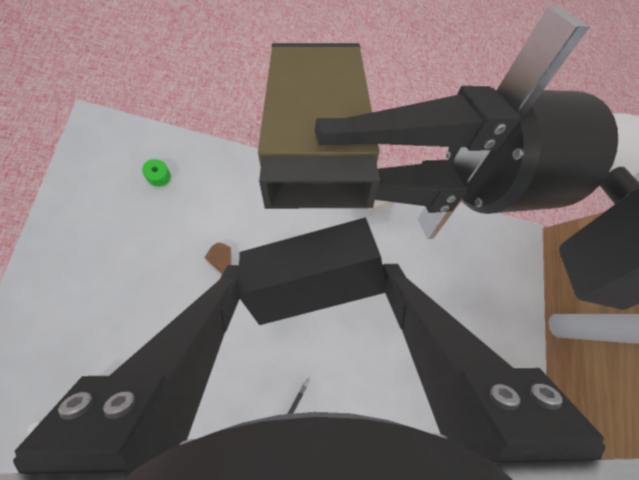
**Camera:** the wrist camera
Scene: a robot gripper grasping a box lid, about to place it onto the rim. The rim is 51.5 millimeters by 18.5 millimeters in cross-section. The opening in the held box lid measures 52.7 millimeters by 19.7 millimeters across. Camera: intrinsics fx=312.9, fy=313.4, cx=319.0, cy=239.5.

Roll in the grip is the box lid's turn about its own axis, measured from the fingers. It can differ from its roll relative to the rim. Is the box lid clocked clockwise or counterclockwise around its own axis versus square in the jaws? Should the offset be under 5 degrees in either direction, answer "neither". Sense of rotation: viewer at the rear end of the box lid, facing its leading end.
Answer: Counterclockwise

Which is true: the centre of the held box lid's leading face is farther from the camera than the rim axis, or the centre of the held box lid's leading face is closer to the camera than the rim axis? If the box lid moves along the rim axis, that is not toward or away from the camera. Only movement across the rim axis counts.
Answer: Farther

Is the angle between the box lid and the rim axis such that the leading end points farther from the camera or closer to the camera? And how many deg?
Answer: Farther, 12.4 degrees

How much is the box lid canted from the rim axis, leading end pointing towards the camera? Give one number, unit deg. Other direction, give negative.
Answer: -12.4

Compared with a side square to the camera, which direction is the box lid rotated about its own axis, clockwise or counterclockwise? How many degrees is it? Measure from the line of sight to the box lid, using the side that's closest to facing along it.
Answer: Counterclockwise, 8.4 degrees

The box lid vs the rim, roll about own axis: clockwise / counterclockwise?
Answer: Counterclockwise

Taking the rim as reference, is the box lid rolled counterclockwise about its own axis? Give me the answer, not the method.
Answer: Yes

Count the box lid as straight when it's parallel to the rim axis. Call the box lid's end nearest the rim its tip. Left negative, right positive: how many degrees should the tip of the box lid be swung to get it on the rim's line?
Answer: 6.9°

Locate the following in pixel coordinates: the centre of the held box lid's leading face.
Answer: (308, 252)

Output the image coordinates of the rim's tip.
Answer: (319, 195)

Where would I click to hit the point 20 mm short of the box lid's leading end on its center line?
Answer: (314, 286)

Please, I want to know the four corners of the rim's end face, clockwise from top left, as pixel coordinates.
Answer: (258, 180), (379, 180), (373, 208), (264, 208)

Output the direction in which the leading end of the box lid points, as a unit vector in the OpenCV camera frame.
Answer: [-0.14, -0.68, 0.72]

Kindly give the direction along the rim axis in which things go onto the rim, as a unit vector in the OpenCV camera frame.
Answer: [-0.02, -0.83, 0.56]

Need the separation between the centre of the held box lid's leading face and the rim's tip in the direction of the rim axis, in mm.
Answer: 20 mm

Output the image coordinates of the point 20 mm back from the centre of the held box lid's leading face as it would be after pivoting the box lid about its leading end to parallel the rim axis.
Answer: (308, 292)

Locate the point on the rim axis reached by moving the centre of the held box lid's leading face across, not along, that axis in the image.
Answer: (320, 231)

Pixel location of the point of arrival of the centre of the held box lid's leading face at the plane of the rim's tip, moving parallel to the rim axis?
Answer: (308, 218)
